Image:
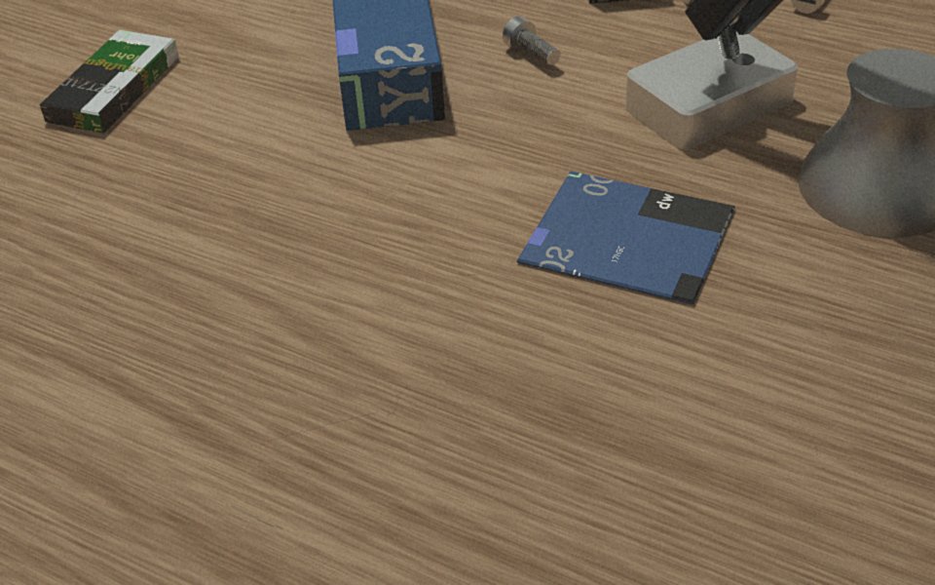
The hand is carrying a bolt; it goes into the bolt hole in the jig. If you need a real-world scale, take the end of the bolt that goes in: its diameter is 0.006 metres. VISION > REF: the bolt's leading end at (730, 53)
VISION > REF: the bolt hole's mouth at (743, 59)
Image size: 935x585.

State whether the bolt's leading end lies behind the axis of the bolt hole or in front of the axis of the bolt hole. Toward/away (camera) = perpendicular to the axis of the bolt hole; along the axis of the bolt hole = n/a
In front
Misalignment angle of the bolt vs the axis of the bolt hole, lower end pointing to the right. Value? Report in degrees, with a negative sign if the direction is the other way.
12.2
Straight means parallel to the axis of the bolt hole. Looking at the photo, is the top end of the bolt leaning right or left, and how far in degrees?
Left, 12.2°
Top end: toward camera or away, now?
toward
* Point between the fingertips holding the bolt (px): (717, 22)
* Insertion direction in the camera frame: [0.05, 0.74, 0.67]
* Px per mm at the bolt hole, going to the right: 3.1
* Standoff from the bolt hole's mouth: 3.0 mm
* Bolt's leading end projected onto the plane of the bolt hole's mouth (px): (730, 61)
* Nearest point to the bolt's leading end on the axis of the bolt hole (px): (744, 51)
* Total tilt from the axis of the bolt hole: 20.7 deg
